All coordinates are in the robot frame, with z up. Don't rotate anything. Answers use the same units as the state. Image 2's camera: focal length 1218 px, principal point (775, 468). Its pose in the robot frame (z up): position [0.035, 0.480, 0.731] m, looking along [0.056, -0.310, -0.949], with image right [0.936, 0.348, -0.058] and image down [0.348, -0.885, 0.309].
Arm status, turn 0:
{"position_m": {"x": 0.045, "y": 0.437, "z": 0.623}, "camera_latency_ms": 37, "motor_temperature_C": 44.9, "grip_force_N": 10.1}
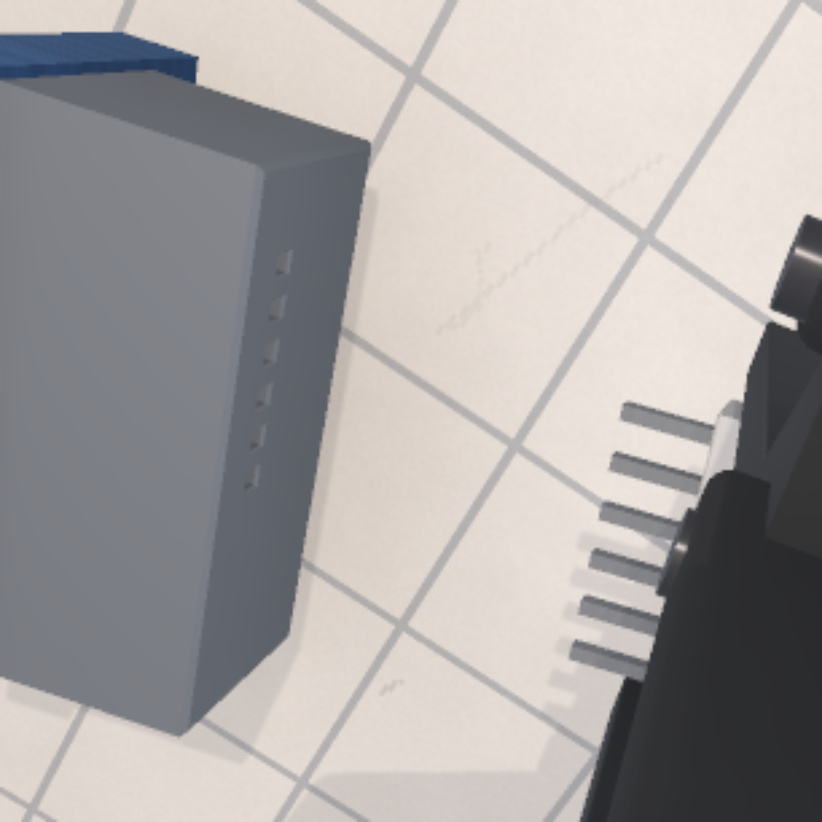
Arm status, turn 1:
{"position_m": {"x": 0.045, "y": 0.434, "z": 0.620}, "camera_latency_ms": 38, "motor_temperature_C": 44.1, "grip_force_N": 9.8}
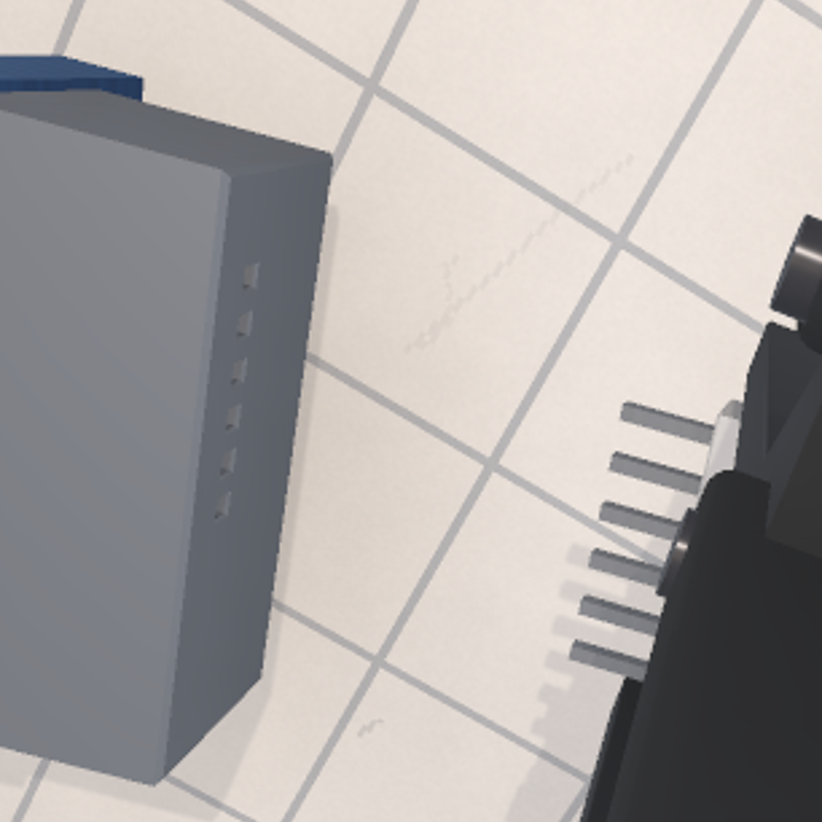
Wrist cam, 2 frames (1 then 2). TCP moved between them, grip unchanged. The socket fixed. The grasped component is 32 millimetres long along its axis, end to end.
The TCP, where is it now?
{"x": 0.045, "y": 0.434, "z": 0.620}

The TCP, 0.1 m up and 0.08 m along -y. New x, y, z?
{"x": 0.045, "y": 0.354, "z": 0.720}

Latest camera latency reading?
38 ms

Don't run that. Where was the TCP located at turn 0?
{"x": 0.045, "y": 0.437, "z": 0.623}
